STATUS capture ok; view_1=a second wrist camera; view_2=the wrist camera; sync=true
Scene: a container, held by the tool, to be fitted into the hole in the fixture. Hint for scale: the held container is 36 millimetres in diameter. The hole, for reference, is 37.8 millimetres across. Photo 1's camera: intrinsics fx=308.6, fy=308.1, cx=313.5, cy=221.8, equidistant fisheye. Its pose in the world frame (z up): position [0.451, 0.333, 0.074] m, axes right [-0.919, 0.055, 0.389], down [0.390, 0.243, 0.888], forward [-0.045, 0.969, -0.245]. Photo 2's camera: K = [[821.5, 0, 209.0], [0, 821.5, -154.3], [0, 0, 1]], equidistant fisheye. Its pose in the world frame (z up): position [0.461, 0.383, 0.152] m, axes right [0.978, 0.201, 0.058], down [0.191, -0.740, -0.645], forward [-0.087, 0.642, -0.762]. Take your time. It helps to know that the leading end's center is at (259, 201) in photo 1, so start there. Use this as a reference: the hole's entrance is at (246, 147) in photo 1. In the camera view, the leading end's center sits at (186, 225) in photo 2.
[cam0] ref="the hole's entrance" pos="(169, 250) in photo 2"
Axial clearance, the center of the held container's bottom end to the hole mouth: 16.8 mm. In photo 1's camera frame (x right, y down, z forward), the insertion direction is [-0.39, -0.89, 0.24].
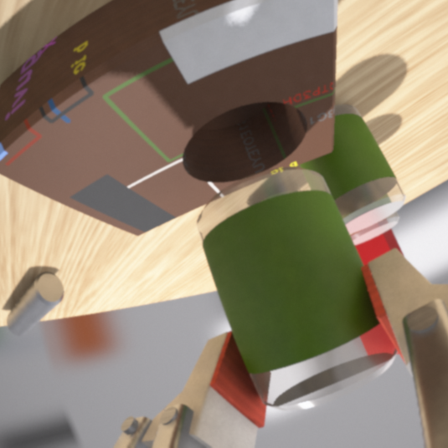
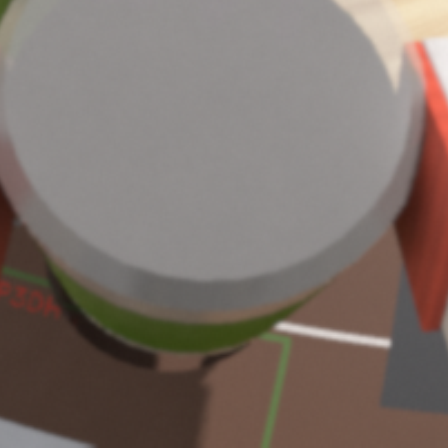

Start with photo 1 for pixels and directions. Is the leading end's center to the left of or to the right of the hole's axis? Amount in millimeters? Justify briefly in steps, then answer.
Leading end at (259, 201), hole at (246, 147)
Gap along the axis ≈ 16.8 mm
Pushed straight in, it lands at (240, 150)
Its miss has a component of 6.7 px to the left
Scale that way ≈ 3.47 px/mm
Offset = 6.7 / 3.47 = 1.9 mm
Answer: left, 1.9 mm
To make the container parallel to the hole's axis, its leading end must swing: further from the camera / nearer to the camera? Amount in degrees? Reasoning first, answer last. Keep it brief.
If it were straight, the container would be seen about 68° from end-on
It's seen about 68° from end-on
Its rear end leans 68 - 68 = 0°
Answer: 0°
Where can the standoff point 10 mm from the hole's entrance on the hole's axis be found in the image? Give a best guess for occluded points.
(257, 176)
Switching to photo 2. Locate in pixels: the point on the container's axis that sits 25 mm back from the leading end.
(195, 171)
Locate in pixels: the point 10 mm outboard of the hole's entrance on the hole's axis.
(170, 235)
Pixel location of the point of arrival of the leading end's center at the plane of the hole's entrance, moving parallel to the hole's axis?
(182, 250)
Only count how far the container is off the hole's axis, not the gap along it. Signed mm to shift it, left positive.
2.0 mm
